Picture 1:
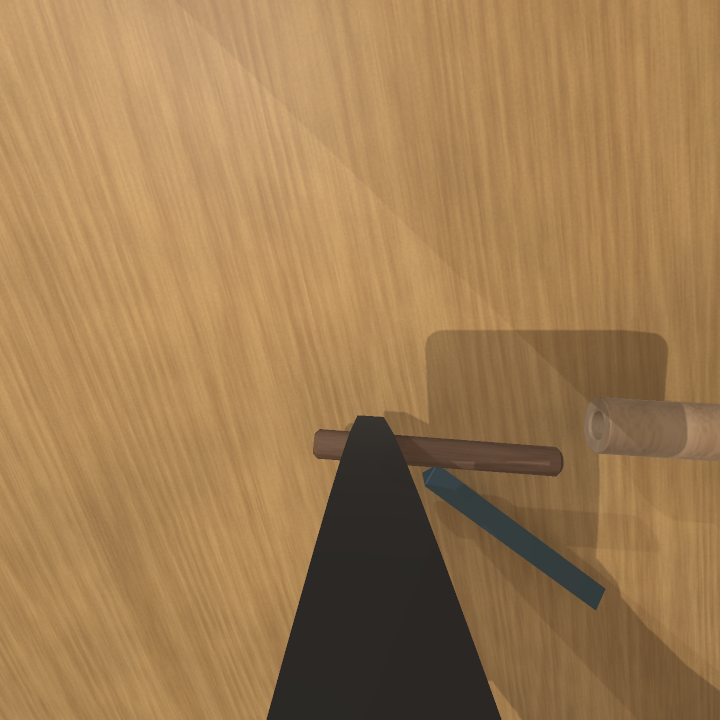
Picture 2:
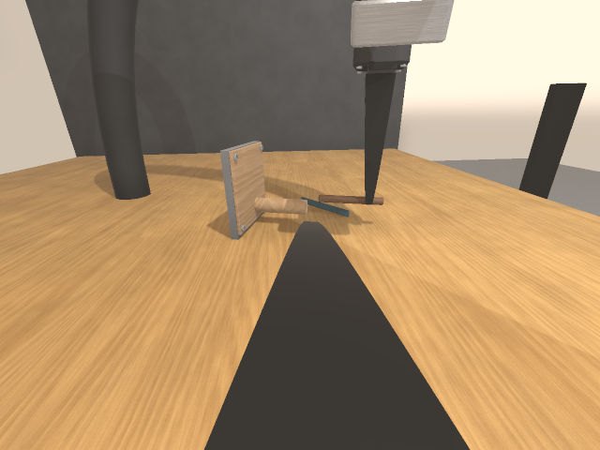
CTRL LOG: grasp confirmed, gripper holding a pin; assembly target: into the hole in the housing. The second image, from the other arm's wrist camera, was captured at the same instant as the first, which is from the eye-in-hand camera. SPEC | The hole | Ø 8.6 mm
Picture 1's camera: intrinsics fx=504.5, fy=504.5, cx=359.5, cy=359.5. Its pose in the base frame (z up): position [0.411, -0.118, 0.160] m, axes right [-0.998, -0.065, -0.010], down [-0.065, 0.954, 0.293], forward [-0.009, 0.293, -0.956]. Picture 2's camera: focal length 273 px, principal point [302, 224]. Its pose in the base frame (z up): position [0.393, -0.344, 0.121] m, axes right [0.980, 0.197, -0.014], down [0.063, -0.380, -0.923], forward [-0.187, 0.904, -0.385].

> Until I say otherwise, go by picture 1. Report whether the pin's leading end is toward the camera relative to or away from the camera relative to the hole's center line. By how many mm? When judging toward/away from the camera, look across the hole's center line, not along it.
4.0 mm toward

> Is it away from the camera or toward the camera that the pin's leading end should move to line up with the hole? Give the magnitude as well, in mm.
4.0 mm away

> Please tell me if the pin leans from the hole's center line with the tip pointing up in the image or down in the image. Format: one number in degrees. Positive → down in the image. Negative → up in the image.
+1
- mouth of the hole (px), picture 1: [596, 425]
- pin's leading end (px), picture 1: [559, 461]
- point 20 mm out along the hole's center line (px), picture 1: [529, 420]
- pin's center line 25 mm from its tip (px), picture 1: [472, 455]
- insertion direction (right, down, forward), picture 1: [1.00, 0.06, 0.01]
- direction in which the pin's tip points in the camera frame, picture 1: [1.00, 0.08, 0.02]
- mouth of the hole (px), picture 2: [306, 207]
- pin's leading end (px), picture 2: [318, 198]
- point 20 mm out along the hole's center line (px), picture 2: [324, 208]
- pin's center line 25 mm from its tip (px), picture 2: [341, 199]
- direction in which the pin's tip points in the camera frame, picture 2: [-0.98, -0.07, 0.20]
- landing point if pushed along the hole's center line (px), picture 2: [307, 197]
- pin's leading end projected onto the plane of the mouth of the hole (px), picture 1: [602, 464]

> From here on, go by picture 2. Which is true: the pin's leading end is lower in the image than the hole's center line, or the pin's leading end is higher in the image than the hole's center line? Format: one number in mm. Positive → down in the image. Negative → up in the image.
-10.6

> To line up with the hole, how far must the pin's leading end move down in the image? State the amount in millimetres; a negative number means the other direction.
+10.6
